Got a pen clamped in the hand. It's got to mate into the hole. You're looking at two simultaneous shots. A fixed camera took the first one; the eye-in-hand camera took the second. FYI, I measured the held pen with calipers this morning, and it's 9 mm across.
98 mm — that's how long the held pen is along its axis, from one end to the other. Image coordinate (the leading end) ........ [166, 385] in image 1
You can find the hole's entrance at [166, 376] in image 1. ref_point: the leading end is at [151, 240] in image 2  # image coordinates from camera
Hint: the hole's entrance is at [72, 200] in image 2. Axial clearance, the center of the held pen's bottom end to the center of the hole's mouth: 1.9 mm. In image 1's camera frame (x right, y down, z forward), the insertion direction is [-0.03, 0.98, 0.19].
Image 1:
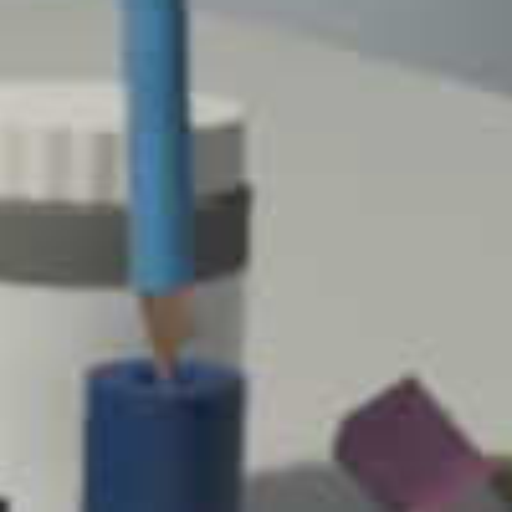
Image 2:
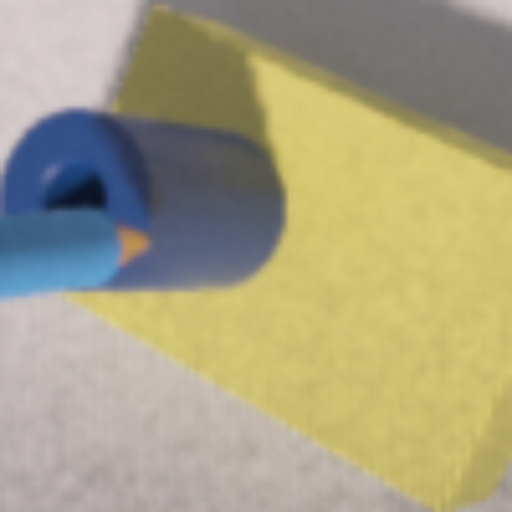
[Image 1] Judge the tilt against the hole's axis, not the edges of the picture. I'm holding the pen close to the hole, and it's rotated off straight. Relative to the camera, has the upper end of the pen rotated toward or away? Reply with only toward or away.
toward
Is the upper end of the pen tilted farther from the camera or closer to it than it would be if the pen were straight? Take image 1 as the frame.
closer
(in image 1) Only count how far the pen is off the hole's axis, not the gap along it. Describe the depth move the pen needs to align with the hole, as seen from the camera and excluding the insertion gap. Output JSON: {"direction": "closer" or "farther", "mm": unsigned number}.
{"direction": "farther", "mm": 13.8}
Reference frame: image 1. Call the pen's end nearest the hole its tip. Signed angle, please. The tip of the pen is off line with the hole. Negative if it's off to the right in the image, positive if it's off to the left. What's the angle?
-4°
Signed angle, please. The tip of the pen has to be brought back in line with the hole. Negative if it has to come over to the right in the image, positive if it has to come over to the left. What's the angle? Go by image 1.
4°
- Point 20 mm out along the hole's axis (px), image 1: [172, 239]
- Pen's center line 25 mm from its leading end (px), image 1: [161, 209]
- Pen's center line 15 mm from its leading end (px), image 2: [86, 247]
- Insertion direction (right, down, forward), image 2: [0.55, -0.04, 0.83]
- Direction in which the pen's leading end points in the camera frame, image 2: [0.55, -0.12, 0.83]
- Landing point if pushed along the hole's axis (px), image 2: [159, 240]
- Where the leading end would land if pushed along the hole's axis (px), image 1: [166, 399]
